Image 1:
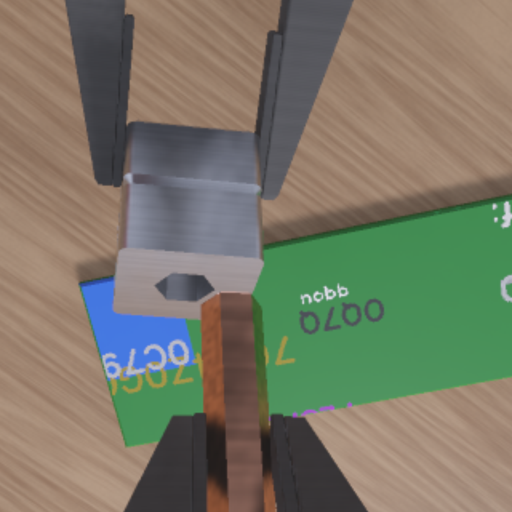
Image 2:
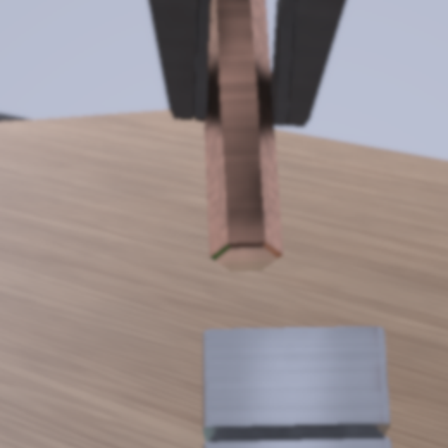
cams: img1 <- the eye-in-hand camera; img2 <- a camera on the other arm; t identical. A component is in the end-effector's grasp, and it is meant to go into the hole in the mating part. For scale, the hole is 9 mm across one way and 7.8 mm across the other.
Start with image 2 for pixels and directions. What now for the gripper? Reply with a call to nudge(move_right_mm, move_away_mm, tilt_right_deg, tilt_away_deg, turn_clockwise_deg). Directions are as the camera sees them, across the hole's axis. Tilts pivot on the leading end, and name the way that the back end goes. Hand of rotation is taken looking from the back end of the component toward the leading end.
nudge(4.7, 10.4, 2, 0, 1)

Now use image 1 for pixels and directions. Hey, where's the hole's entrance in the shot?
[184, 287]

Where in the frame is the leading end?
[231, 303]

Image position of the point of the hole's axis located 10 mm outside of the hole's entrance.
[183, 349]

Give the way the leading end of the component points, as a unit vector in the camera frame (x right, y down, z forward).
[-0.03, -0.88, 0.48]

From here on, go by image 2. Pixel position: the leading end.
[246, 259]

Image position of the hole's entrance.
[290, 354]

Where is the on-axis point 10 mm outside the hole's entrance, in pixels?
[287, 277]

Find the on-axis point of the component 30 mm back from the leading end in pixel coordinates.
[234, 31]

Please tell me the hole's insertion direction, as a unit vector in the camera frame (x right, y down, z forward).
[0.03, 0.95, -0.30]

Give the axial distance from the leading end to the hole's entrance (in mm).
8 mm

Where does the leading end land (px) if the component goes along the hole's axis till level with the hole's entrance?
[248, 326]

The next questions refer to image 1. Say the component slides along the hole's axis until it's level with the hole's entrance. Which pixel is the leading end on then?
[230, 253]

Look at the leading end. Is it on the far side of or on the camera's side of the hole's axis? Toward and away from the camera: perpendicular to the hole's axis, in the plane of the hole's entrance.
camera's side
